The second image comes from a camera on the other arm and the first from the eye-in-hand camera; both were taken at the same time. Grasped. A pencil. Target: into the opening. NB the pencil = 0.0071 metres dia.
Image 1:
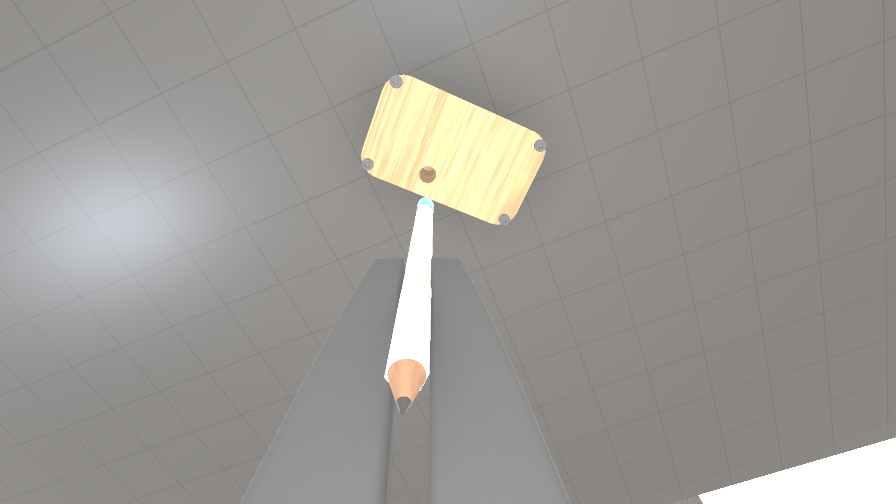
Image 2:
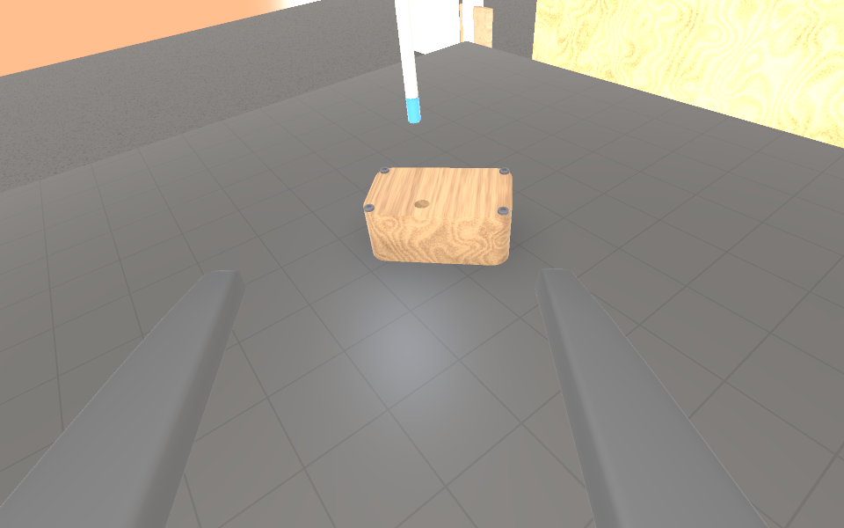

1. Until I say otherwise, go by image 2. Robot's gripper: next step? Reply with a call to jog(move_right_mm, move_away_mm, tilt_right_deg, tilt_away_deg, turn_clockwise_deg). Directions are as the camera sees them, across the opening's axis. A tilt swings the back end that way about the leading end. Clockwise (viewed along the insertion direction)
jog(-0.7, 2.1, 0, -3, 0)
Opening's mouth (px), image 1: (427, 174)
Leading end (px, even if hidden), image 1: (425, 204)
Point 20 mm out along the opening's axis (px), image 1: (426, 182)
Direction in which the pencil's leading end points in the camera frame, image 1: [-0.03, -0.31, 0.95]
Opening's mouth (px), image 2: (421, 203)
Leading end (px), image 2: (414, 121)
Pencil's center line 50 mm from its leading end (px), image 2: (404, 22)
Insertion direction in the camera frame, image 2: [0.08, 0.73, 0.68]
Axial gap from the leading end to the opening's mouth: 57.5 mm
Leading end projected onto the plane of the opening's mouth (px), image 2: (423, 205)
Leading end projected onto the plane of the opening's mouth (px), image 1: (428, 178)
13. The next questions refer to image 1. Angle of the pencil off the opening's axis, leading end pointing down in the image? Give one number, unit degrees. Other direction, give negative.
3.5
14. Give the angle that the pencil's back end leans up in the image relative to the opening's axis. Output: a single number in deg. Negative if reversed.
3.5
